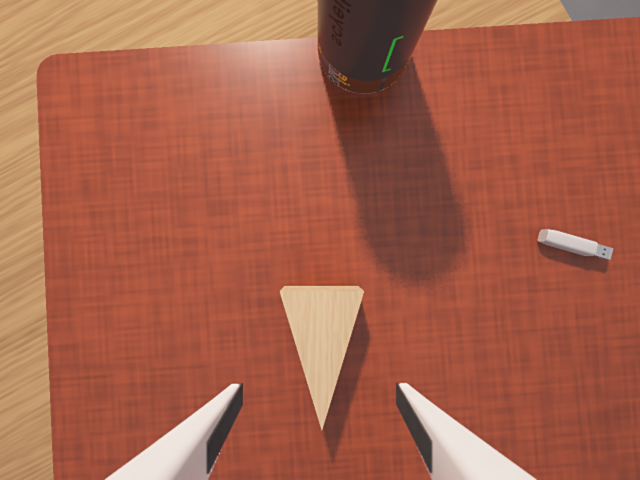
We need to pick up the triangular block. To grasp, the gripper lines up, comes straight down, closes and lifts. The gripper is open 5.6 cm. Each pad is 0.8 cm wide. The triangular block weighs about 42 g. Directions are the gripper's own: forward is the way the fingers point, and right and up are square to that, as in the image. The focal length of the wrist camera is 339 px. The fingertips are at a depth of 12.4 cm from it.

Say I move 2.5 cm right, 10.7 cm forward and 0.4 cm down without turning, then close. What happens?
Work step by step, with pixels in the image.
Open fingertips: (315, 333) and (397, 333)
Their height above the table: 1.0 cm
Way in: a finger hits the triangular block at (314, 336).
Answer: A finger hits the triangular block on the way in.

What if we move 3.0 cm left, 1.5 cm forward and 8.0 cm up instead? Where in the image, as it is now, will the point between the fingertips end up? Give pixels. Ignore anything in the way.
(247, 184)

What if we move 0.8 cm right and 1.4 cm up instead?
(341, 354)
